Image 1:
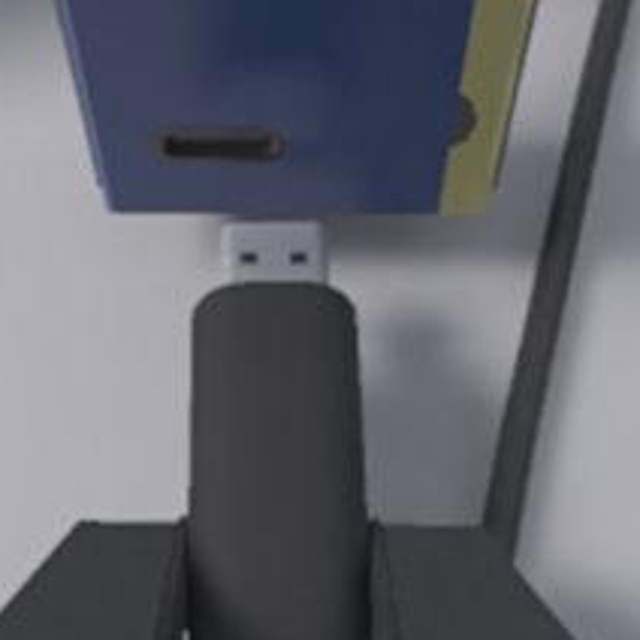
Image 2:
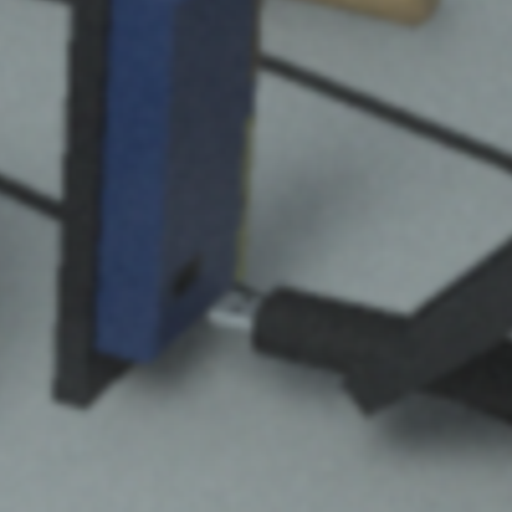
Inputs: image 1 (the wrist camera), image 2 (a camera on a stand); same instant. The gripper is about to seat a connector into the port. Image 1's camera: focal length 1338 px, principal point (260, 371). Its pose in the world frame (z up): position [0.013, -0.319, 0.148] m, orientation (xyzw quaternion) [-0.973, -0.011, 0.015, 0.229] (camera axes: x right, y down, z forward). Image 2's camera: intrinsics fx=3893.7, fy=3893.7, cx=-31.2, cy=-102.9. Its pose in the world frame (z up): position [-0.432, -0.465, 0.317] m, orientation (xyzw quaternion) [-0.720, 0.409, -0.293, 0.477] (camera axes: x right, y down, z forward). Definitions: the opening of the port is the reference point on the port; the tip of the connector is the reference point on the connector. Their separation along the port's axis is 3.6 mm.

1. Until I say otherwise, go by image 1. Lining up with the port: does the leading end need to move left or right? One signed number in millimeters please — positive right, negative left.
-4

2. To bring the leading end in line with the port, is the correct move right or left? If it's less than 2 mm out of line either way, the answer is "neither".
Left

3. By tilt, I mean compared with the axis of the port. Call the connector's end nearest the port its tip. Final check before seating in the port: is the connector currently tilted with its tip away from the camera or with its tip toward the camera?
It is tilted with its tip 2° away from the camera.

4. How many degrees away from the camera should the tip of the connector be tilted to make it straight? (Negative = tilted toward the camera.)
-2°

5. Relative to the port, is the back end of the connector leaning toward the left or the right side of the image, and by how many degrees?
Toward the right side, 2 degrees

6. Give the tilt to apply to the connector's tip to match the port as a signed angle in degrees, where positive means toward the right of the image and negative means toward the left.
+2°

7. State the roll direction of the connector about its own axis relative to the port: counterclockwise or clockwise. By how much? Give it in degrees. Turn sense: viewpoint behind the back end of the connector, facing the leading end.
1° clockwise

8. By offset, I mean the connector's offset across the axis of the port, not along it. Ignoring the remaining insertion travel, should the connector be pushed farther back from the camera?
No.

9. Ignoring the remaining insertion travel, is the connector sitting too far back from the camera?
Yes.

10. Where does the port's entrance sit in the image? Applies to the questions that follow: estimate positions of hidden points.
(217, 146)

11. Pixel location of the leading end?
(273, 230)

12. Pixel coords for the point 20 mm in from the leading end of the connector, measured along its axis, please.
(276, 470)

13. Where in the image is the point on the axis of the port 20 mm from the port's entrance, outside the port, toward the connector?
(208, 391)

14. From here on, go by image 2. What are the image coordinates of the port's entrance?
(187, 275)

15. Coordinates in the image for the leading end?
(220, 307)

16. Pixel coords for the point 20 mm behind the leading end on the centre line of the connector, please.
(353, 339)

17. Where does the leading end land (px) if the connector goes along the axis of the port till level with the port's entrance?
(197, 301)

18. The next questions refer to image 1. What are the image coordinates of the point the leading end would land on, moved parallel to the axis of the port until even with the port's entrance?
(273, 190)
